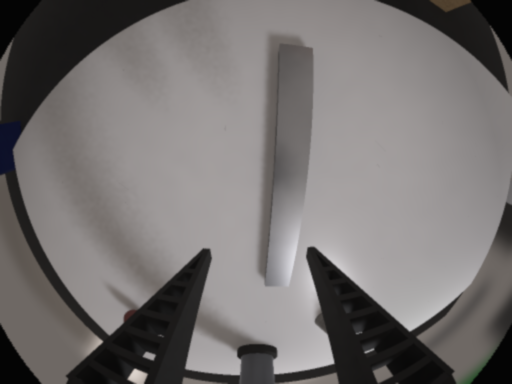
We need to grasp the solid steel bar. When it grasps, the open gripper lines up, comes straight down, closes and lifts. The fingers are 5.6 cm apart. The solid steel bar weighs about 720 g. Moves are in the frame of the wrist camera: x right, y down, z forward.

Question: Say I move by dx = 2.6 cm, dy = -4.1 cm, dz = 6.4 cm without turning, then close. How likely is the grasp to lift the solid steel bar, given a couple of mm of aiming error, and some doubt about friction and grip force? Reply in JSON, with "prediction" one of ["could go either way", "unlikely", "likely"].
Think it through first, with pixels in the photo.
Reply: Open fingertips: [255, 186] and [315, 185]
Their height above the table: 0.7 cm
Way in: clear.
The fingers overlap it by 0.5 cm from their tips.
Width at the pads: 2.9 cm
Once gripped, the pads press on it head-on.
Weight: about 720 g
Center of mass: [289, 183], 0.3 cm horizontally from the middle of where it's gripped
The pads can hold that.
Answer: {"prediction": "likely"}

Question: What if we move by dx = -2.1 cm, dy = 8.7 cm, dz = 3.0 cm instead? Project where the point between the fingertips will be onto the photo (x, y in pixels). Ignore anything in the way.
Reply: [234, 327]

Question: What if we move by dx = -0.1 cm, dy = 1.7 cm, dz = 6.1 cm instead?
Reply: [256, 249]

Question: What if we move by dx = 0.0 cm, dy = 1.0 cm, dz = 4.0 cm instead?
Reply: [258, 249]

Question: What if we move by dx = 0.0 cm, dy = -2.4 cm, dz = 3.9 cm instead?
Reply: [258, 207]

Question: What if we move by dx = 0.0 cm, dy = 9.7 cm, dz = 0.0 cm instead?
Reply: [258, 359]

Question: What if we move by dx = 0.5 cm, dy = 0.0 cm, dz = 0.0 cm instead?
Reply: [268, 254]

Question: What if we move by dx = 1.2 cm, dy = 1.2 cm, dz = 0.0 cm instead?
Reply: [279, 272]
